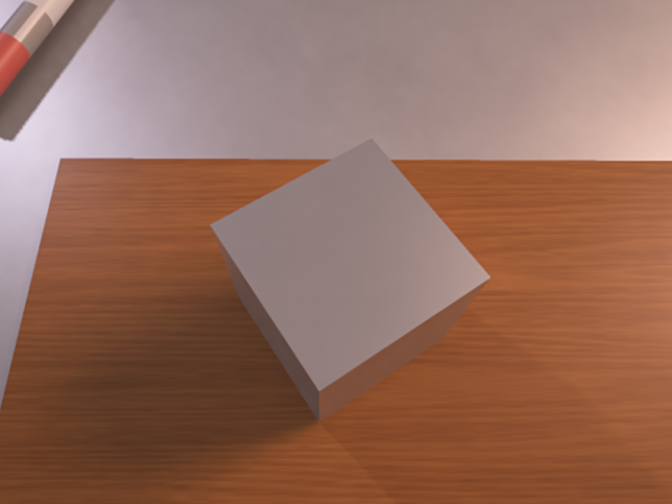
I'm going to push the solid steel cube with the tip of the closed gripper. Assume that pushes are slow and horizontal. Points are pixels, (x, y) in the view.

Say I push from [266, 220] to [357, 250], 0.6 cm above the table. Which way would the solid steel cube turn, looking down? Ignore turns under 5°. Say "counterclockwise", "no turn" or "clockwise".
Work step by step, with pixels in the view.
In the view, it goes mostly right.
The center of mass is at [343, 289]. Projected to the push's height, it's at [341, 312].
The push's line passes above the center of mass.
Pushing right, above the center of mass, turns it clockwise.
Answer: clockwise
